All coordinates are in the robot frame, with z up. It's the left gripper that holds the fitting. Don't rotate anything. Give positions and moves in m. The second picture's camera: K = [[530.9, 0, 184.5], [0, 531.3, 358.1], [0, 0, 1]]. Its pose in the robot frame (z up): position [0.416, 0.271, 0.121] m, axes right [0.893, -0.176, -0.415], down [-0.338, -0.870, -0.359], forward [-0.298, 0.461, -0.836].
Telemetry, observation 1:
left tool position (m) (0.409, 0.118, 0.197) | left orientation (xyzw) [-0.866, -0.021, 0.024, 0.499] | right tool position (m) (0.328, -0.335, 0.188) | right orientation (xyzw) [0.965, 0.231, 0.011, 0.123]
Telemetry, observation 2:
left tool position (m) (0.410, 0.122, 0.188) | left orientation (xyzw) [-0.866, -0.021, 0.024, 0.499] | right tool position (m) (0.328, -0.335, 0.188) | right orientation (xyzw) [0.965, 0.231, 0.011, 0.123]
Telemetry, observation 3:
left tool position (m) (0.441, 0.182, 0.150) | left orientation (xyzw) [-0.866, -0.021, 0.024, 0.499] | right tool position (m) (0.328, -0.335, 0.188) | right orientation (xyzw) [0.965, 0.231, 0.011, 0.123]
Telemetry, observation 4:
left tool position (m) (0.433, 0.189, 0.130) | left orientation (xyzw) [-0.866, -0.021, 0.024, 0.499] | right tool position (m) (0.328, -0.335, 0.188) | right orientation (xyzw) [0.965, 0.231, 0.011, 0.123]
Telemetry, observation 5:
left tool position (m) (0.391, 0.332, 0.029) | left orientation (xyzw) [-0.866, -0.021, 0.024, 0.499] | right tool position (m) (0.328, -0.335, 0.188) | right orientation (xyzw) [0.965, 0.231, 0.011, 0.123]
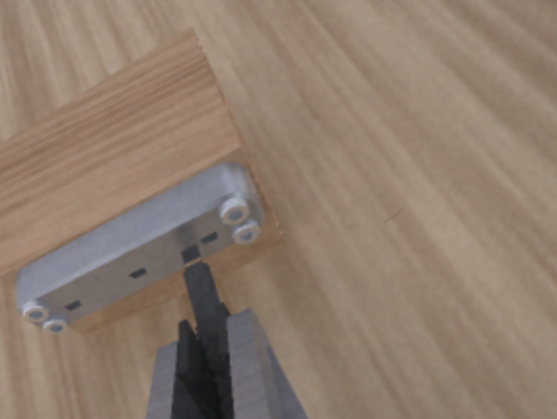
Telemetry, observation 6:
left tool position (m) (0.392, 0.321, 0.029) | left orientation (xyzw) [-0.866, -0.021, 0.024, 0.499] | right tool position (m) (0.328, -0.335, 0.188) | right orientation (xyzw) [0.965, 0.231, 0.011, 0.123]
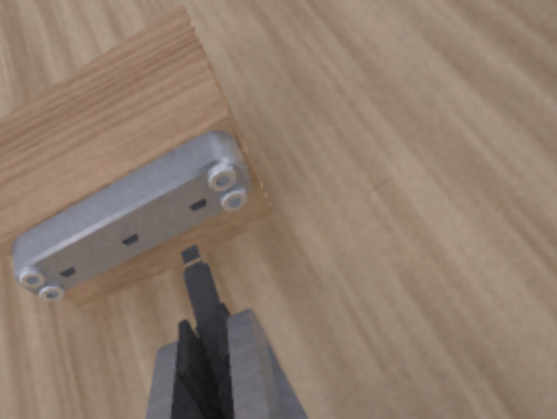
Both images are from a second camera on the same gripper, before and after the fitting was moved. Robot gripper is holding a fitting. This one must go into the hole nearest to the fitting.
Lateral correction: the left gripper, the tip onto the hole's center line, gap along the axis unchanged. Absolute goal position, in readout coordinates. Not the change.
(0.397, 0.321, 0.028)
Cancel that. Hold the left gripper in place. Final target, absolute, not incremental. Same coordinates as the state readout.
(0.392, 0.321, 0.029)
